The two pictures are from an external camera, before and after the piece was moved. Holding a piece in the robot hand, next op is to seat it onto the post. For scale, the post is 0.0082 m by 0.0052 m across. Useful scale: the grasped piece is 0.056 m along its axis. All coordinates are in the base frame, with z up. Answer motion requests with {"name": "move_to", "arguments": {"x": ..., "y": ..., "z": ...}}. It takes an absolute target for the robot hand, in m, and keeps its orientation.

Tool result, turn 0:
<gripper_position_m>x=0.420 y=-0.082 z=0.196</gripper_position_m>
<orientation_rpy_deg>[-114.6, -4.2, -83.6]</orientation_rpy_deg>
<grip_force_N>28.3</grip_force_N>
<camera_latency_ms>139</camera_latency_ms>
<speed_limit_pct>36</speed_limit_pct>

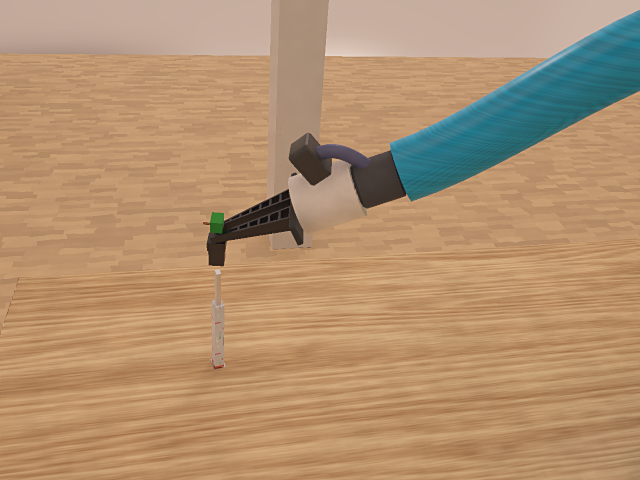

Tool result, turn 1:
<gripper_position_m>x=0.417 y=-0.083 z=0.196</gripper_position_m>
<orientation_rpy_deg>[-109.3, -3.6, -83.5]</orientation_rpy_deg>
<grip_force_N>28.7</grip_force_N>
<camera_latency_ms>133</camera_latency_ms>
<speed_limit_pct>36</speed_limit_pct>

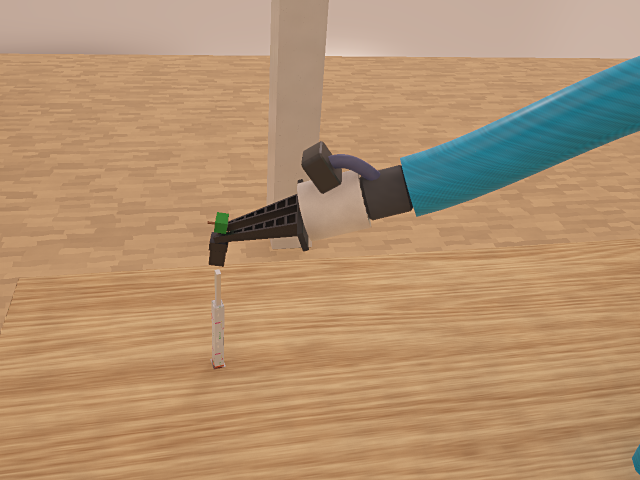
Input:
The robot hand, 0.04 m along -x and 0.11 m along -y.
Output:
{"name": "move_to", "arguments": {"x": 0.377, "y": -0.193, "z": 0.196}}
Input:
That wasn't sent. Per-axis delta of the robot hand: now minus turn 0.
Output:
x=-0.003 y=-0.001 z=0.000
